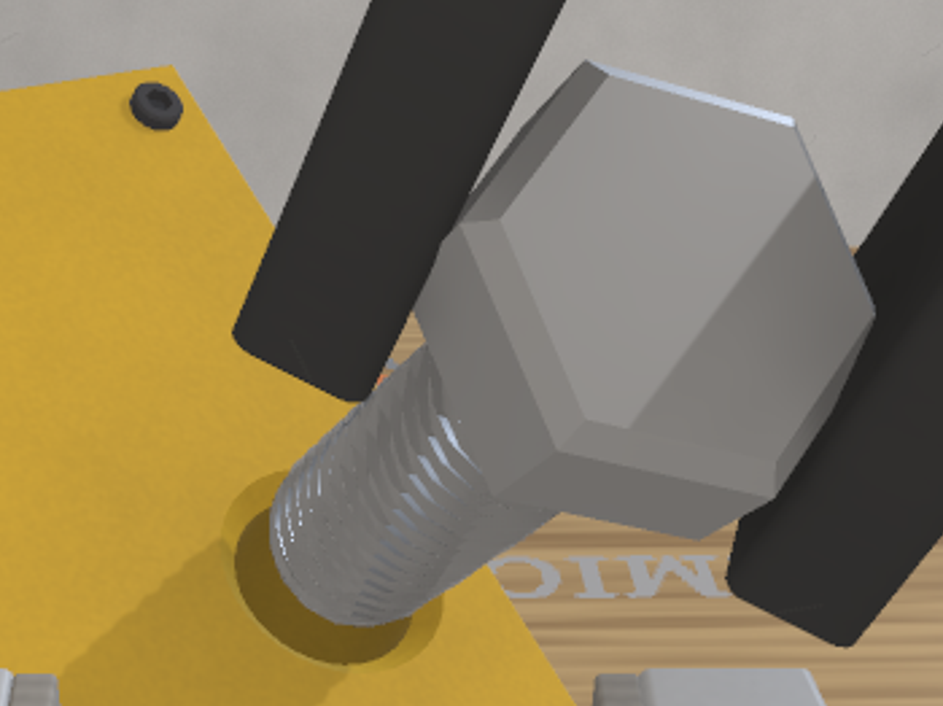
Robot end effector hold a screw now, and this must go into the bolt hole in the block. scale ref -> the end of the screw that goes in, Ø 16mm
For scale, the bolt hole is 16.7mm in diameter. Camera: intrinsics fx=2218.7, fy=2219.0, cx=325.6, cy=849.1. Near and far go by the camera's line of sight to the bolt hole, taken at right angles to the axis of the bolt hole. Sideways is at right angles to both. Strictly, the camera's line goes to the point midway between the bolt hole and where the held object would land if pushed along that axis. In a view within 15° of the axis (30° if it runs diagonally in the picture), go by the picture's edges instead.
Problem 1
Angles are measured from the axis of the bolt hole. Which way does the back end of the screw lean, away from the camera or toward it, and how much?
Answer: Toward the camera, 17 degrees.
